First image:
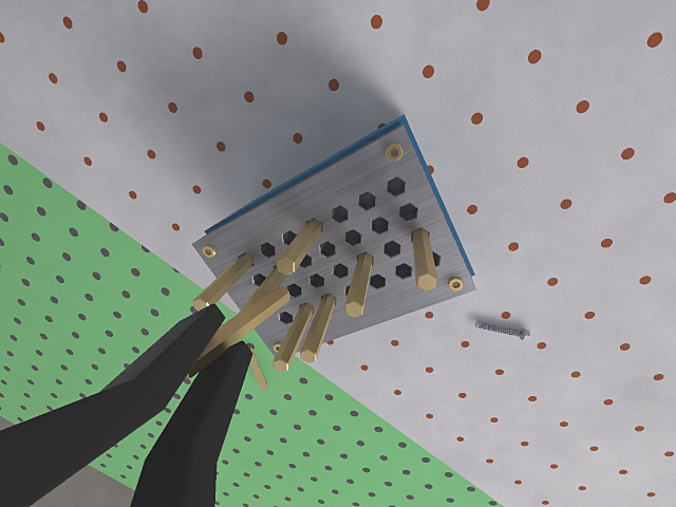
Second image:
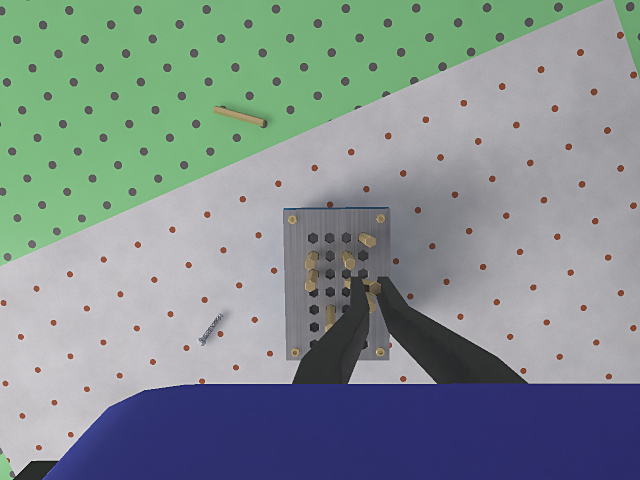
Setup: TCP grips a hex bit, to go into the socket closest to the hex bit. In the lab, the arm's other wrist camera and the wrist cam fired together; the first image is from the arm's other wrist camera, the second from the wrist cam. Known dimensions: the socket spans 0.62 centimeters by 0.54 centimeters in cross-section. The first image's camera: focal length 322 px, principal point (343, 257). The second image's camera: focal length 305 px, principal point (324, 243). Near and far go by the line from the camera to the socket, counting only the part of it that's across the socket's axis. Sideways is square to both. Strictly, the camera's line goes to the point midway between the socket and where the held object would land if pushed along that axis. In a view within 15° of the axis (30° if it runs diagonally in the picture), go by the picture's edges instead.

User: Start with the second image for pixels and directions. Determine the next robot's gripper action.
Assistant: Swing the hex bit's tail end 11° left and 9° down in the image, pivoting on its tip. Then slide it straight in.
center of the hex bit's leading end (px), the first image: (283, 293)
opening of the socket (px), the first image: (303, 260)
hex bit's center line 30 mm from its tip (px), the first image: (210, 347)
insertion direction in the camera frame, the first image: [0.16, -0.42, 0.90]
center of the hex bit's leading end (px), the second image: (349, 283)
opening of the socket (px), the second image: (346, 274)
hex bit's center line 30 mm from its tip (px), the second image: (368, 287)
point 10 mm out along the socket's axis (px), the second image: (347, 277)
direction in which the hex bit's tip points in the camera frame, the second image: [-0.18, 0.07, 0.98]
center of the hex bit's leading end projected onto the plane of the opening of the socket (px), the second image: (346, 274)
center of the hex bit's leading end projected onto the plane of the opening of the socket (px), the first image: (304, 260)

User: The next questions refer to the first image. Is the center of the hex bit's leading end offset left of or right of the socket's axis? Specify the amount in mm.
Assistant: right, 0.2 mm
